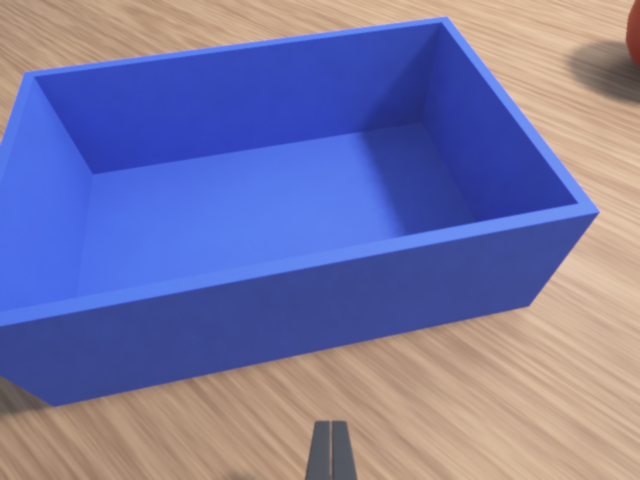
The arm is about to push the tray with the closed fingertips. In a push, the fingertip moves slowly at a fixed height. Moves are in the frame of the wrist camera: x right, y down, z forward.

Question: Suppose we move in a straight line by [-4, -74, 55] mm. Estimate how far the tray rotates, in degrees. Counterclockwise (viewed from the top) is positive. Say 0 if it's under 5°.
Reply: 16

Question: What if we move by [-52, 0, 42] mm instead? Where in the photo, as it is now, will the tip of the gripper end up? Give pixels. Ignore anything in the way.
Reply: [174, 375]

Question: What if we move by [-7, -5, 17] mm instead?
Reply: [303, 383]

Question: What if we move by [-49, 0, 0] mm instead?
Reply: [129, 428]

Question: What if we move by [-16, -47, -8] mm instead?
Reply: [261, 235]
